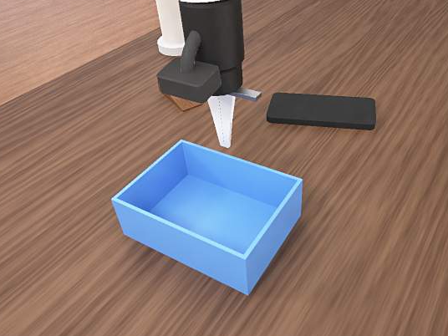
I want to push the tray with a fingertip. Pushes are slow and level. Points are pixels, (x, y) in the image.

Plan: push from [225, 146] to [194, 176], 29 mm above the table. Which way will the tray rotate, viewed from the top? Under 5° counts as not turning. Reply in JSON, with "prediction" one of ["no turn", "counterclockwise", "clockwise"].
{"prediction": "counterclockwise"}
